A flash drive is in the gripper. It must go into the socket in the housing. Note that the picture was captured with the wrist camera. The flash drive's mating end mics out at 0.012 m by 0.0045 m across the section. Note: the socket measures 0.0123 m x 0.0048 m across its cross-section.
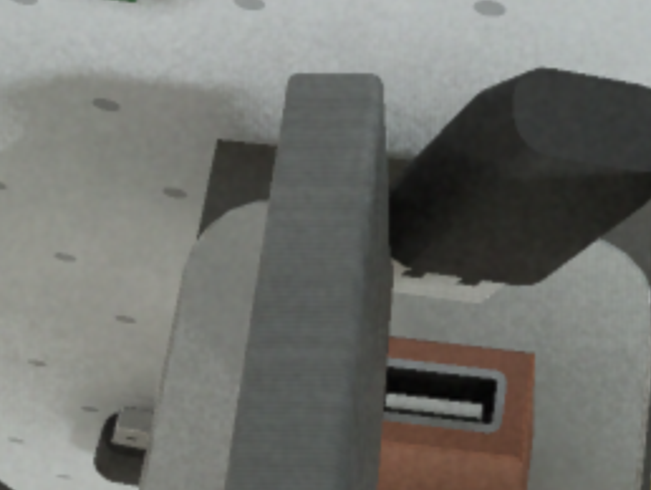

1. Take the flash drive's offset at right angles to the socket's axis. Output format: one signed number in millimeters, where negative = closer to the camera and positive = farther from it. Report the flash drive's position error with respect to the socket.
6
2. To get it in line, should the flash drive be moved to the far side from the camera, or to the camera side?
To the camera side, 6 mm.
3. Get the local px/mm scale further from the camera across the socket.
9.6
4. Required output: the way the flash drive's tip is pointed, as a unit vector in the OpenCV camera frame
[-0.36, 0.35, 0.86]
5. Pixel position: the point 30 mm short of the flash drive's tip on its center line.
(549, 160)
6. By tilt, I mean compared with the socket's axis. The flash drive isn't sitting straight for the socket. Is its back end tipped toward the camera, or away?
Toward
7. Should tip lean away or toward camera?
toward
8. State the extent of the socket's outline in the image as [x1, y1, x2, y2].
[370, 365, 498, 424]
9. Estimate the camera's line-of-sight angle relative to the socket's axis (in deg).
18°
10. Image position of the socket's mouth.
(434, 394)
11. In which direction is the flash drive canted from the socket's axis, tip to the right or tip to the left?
Left
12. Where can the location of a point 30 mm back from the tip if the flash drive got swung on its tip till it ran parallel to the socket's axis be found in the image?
(402, 134)
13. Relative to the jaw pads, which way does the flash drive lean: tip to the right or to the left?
Left
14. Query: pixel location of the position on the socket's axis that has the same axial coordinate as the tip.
(426, 330)
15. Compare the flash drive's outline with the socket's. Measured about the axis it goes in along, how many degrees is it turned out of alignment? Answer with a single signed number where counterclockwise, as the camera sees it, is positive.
+7 degrees
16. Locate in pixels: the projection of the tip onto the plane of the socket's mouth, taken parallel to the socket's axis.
(429, 341)
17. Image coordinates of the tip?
(420, 272)
